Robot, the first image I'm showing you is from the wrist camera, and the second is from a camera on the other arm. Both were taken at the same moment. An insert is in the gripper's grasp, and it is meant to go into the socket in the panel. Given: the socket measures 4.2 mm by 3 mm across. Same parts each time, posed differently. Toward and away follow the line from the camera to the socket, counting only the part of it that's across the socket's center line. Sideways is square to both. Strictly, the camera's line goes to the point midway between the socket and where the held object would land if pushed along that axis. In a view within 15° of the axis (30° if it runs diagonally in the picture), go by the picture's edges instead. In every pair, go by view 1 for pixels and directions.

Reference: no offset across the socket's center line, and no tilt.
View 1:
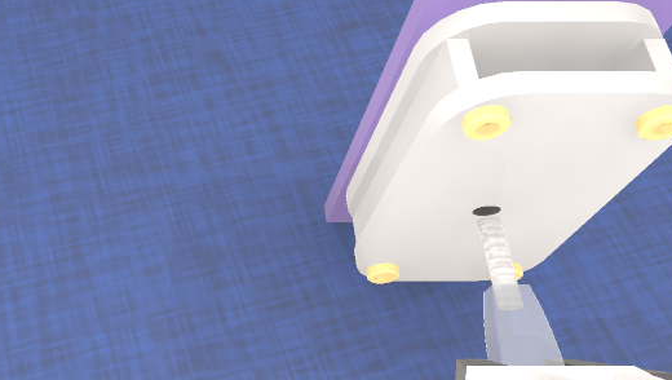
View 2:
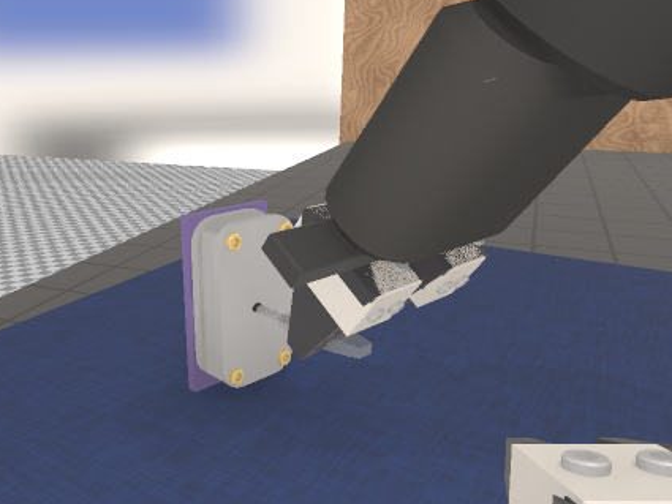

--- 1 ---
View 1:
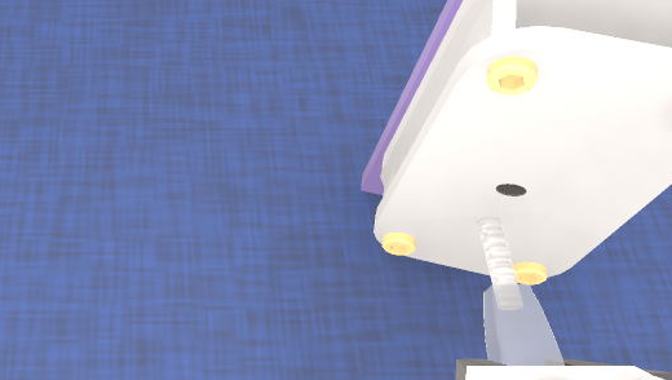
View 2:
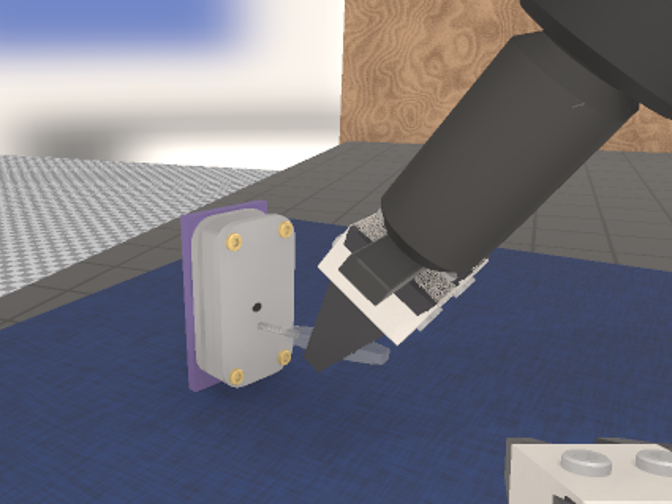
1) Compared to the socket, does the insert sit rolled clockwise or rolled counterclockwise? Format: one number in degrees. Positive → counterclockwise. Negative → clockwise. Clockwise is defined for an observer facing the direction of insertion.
-0.2
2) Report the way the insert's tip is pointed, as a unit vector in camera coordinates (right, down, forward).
[0.00, -0.87, 0.49]
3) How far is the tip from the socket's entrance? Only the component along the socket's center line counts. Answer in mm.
3 mm

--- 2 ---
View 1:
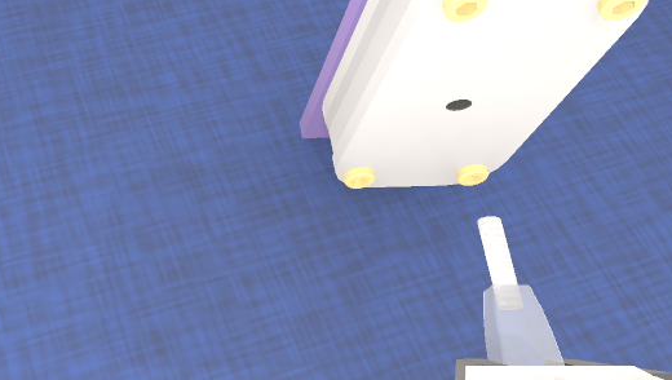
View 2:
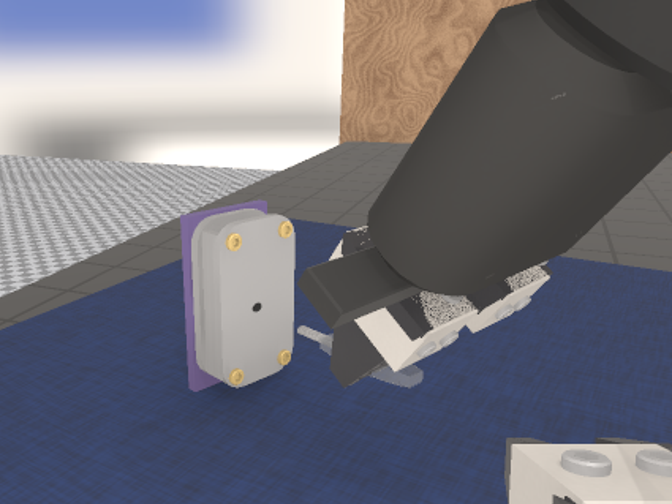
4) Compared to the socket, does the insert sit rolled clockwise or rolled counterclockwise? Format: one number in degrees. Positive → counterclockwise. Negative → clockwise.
0.2
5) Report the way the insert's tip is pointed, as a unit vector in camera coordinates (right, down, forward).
[0.00, -0.87, 0.49]
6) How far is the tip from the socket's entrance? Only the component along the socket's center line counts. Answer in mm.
22 mm

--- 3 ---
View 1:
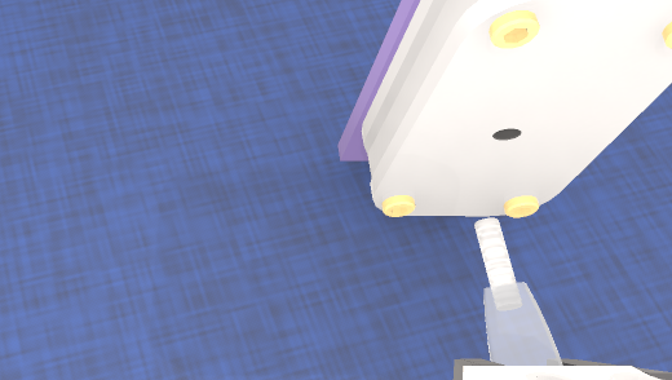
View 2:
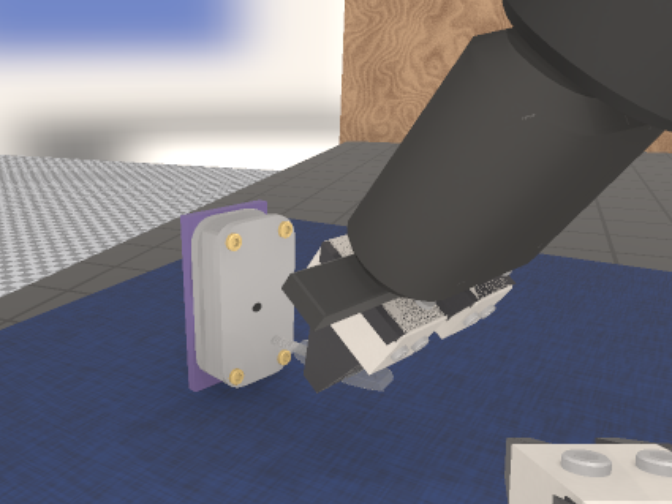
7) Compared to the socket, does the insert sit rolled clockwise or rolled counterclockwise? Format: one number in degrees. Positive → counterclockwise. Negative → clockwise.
24.0
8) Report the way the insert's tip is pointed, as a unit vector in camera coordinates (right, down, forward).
[0.00, -0.85, 0.52]
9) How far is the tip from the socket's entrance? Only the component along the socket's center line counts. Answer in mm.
12 mm
